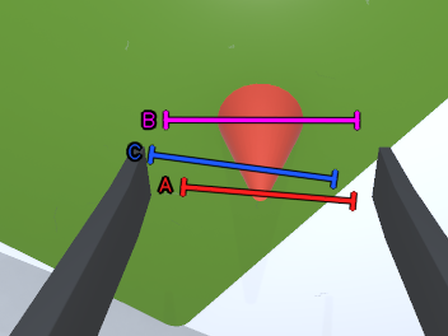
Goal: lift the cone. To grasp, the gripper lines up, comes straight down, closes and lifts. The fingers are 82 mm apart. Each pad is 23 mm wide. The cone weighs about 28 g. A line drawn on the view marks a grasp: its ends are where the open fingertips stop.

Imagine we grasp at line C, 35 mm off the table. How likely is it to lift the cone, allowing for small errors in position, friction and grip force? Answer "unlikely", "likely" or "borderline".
likely
